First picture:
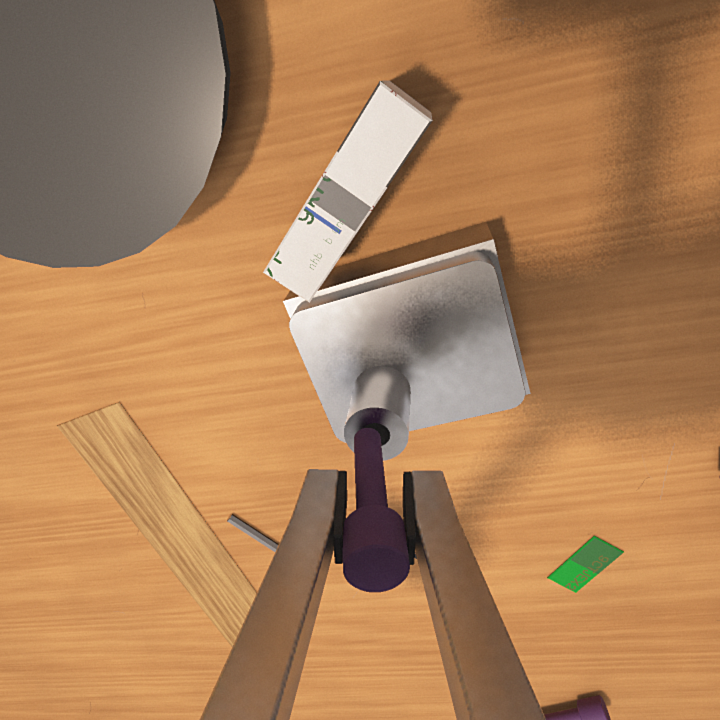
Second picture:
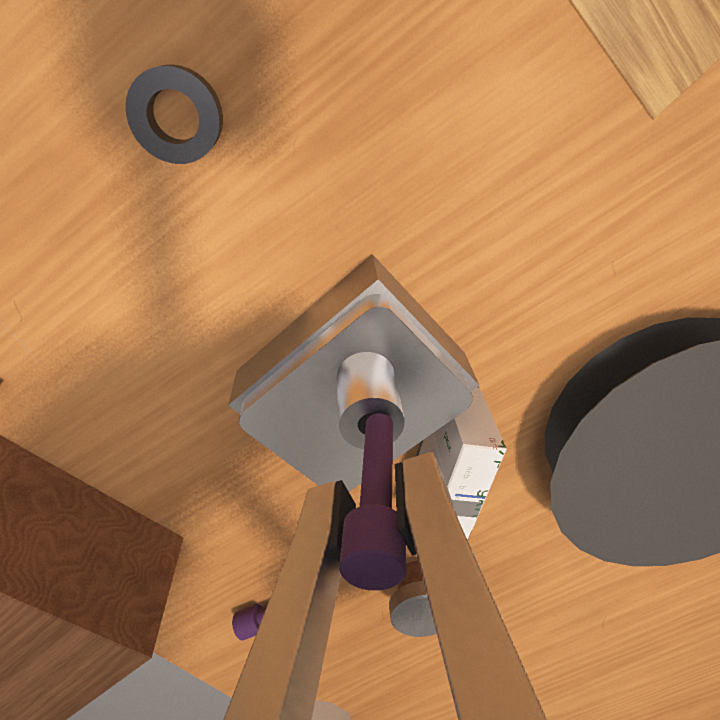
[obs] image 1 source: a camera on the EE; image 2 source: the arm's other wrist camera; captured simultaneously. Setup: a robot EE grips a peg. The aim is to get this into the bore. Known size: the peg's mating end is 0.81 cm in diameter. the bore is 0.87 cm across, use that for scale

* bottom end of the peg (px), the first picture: [367, 438]
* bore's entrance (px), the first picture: [376, 434]
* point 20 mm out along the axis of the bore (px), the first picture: [370, 478]
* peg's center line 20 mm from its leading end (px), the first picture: [370, 482]
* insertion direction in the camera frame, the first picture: [0.10, -0.45, 0.89]
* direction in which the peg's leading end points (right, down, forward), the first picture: [-0.04, -0.45, 0.89]
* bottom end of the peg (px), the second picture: [379, 423]
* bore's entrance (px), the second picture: [371, 424]
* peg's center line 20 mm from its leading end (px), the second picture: [377, 474]
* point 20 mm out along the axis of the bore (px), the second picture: [378, 471]
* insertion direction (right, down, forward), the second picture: [-0.07, -0.51, 0.86]
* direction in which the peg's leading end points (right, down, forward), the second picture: [0.06, -0.56, 0.83]
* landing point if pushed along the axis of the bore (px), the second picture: [379, 420]
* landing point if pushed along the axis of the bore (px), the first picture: [367, 435]

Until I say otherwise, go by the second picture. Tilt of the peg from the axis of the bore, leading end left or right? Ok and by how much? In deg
7.6 degrees right

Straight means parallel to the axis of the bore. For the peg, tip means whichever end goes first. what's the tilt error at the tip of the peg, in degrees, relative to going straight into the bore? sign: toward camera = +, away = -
+2.2°

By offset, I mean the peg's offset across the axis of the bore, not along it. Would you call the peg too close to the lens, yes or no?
Yes

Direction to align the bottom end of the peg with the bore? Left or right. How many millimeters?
2 mm left

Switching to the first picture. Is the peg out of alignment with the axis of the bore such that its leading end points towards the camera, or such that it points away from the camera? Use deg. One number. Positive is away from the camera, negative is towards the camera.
1.0
